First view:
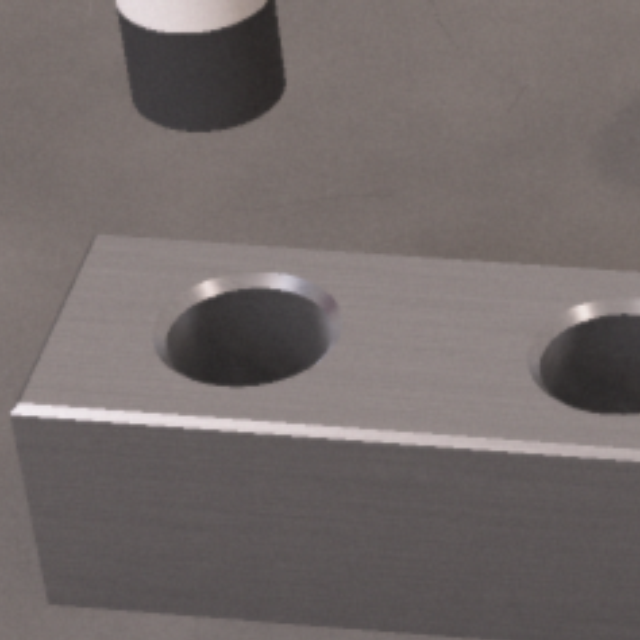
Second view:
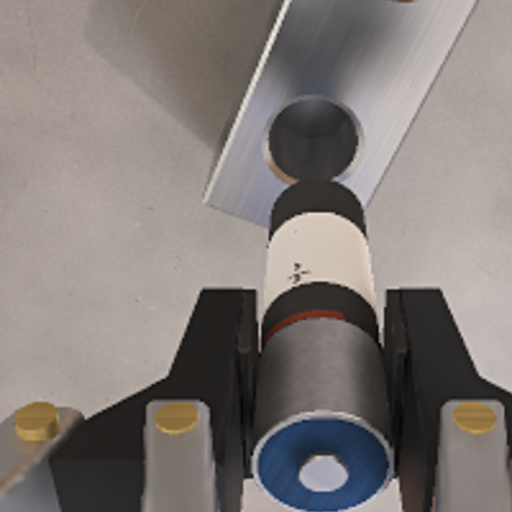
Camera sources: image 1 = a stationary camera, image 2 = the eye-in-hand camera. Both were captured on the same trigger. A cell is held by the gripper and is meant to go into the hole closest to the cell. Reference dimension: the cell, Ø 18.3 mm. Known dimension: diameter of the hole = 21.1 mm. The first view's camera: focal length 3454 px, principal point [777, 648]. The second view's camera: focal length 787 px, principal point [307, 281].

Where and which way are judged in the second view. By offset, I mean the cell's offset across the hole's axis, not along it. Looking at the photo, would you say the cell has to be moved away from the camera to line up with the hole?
No
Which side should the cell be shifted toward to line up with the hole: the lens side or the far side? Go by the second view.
the lens side
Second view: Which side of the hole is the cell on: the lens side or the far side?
the far side
